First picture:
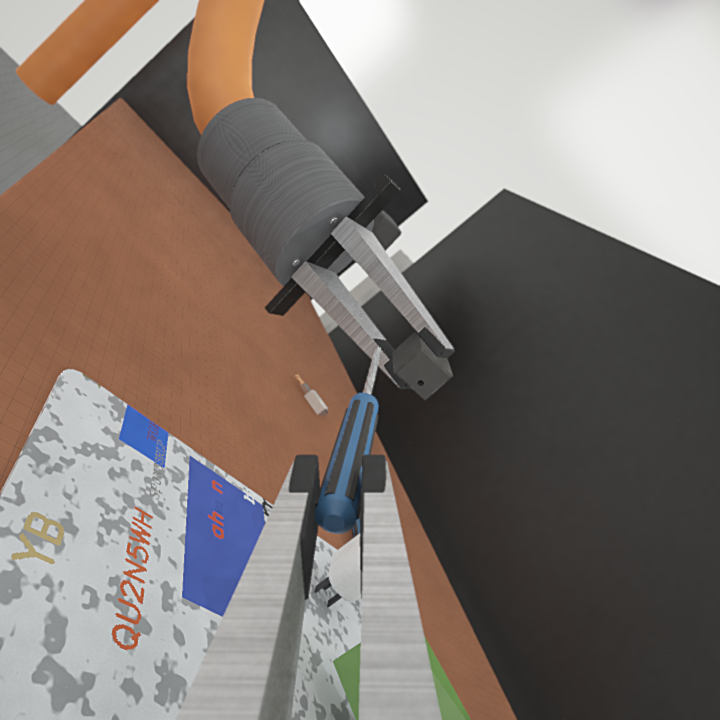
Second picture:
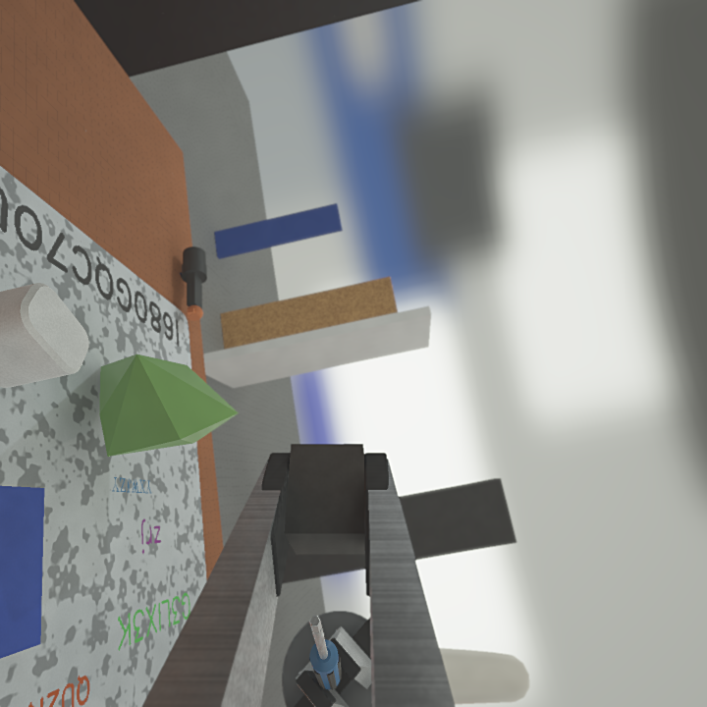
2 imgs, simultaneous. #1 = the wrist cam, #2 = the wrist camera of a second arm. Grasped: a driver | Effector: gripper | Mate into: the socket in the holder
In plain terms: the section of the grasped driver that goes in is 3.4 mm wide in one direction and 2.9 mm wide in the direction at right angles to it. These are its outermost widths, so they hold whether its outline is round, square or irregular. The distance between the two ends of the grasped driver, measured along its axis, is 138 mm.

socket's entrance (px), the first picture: [420, 383]
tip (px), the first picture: [378, 349]
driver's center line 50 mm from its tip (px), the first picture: [368, 388]
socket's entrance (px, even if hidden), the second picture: [318, 507]
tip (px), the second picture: [314, 620]
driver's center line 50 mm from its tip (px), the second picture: [322, 648]
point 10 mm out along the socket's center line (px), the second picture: [320, 515]
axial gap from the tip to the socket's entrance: 6 mm
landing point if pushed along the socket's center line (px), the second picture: [313, 619]
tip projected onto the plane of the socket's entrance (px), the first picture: [378, 345]
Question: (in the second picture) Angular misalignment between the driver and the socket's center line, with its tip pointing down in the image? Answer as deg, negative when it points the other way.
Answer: -6.2
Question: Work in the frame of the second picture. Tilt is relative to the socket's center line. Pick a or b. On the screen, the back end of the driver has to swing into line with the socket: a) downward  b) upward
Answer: b
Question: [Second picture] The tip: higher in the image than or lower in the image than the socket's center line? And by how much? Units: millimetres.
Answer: lower, 32 mm
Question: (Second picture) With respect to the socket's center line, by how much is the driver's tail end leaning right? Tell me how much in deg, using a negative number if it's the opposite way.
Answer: -1.3
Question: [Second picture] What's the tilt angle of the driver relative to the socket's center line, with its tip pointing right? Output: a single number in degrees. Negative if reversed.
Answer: 1.3
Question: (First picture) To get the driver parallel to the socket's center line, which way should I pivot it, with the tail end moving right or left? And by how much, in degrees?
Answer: right, 4.9°
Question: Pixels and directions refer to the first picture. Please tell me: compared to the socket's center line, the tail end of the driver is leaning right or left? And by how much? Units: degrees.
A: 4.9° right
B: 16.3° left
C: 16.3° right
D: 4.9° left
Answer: D
